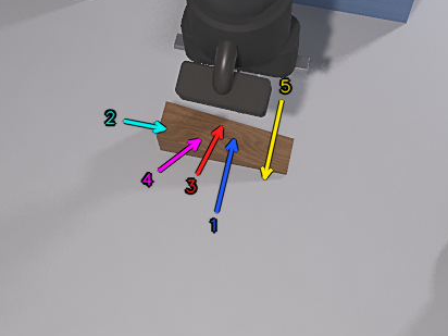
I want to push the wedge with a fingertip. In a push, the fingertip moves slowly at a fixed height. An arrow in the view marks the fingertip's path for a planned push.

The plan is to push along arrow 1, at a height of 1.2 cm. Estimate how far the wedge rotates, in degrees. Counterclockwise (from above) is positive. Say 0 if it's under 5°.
28

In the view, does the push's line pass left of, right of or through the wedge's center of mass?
Right of it

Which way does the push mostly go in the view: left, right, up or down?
up

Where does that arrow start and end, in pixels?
From [216, 211] to [233, 140]
